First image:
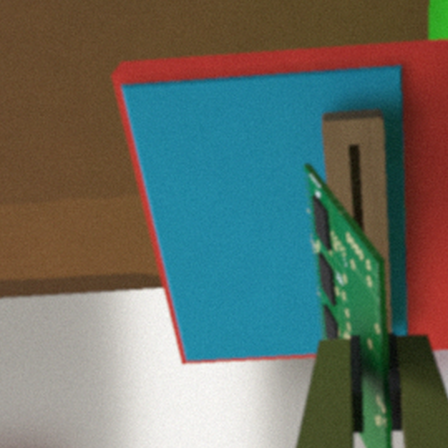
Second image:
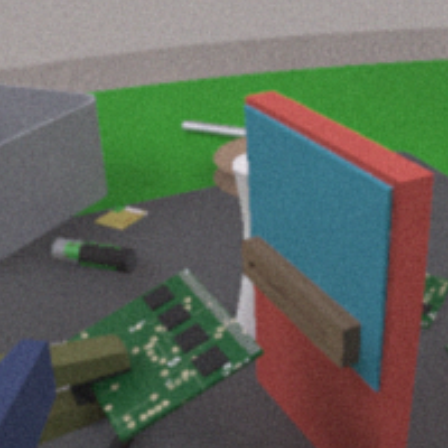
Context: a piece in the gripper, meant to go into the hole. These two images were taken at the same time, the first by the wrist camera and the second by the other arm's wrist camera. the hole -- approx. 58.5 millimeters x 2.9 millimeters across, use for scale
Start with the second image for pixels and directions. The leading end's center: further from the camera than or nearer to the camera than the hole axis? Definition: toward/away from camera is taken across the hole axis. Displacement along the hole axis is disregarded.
nearer

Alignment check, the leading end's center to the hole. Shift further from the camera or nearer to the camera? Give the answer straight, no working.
further

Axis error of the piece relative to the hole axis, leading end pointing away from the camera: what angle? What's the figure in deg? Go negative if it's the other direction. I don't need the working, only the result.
-10

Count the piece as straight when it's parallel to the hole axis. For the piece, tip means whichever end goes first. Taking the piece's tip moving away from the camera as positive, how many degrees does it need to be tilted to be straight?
10°
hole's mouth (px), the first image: (359,244)
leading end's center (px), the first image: (317,273)
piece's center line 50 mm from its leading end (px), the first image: (386,388)
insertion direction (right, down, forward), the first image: [0.00, -0.60, 0.80]
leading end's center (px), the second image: (222,307)
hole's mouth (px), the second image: (287,299)
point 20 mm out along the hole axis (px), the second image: (237,315)
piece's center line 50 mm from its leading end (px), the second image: (91,387)
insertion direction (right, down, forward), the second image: [0.90, -0.26, 0.35]
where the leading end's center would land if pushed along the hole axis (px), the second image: (298,283)
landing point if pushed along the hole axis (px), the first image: (320,221)

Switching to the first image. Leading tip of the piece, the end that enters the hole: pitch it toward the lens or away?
Toward the lens

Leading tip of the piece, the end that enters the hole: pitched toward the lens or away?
Away
